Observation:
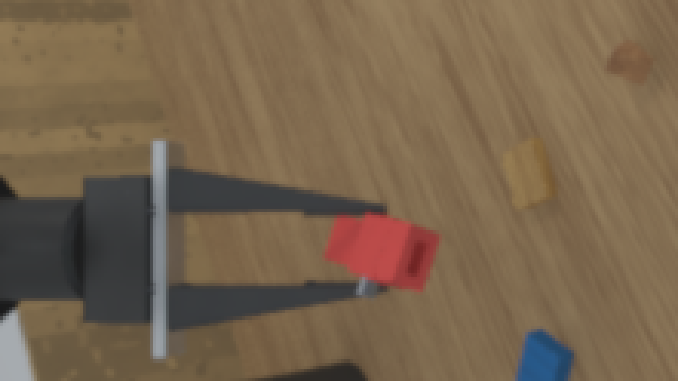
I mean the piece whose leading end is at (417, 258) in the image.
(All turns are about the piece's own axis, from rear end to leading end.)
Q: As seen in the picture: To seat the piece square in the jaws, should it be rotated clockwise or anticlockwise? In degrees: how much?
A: anticlockwise, 19 degrees
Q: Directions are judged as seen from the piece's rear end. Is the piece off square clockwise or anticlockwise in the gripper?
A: anticlockwise
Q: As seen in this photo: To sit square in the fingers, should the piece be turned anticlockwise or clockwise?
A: anticlockwise
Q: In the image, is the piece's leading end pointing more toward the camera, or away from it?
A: toward
